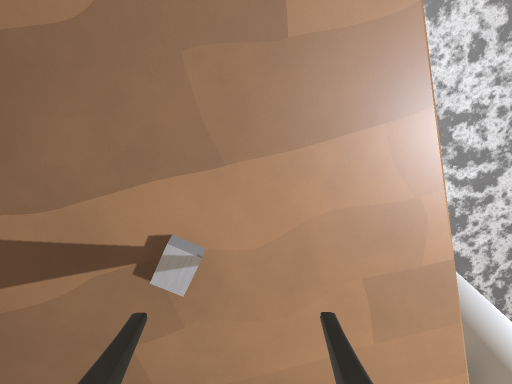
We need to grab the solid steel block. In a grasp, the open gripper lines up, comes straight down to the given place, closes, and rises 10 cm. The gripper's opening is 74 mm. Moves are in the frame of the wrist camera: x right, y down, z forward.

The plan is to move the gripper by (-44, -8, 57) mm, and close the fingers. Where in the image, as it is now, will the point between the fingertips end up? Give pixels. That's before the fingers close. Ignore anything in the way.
(168, 264)

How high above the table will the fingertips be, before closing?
8 mm

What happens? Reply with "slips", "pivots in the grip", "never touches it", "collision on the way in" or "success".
success
